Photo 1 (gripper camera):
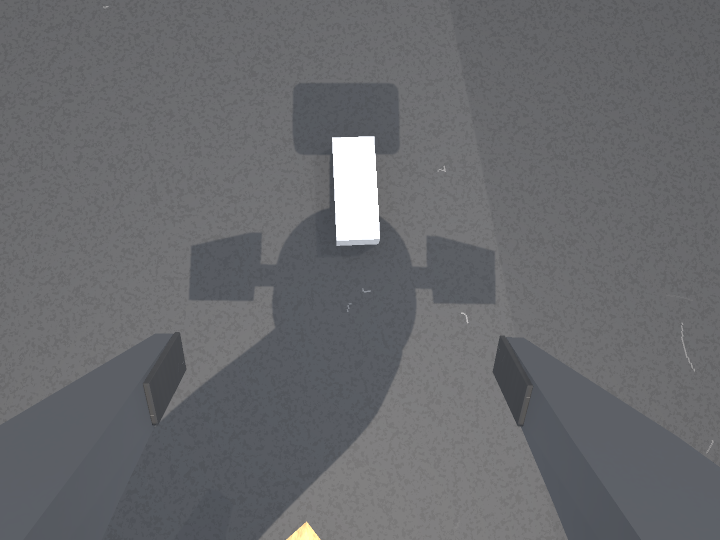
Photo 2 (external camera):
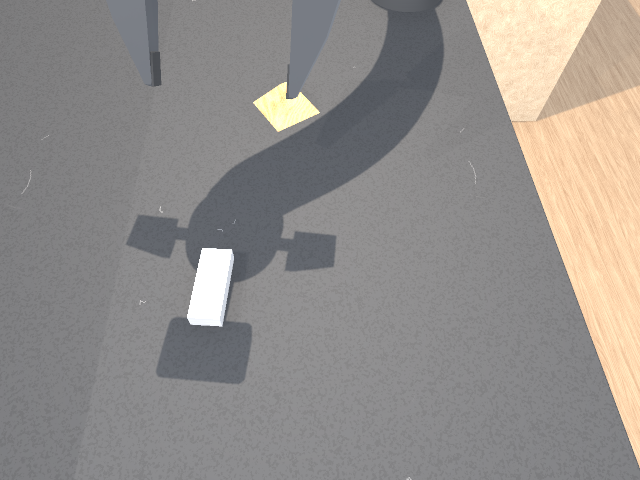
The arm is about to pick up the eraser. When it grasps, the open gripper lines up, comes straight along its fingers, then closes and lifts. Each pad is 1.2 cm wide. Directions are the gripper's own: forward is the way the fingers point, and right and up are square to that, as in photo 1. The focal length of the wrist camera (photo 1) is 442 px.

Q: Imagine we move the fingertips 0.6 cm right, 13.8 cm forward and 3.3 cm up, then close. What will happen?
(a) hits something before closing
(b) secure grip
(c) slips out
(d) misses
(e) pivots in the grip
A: d
